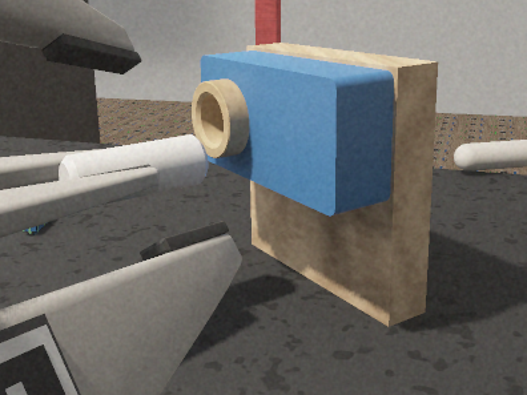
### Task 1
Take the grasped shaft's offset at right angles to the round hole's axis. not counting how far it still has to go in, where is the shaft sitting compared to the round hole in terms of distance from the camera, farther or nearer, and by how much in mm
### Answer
nearer, 6 mm
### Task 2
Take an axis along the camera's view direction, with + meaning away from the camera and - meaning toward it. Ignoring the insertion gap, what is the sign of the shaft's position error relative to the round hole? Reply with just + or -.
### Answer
-
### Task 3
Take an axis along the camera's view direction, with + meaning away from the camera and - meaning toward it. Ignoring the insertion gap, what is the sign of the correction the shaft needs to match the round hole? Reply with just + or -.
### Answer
+
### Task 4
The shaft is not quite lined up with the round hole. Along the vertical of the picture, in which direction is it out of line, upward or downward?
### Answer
Downward
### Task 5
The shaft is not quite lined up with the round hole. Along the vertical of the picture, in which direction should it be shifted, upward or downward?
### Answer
Upward
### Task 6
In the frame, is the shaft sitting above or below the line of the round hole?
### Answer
Below
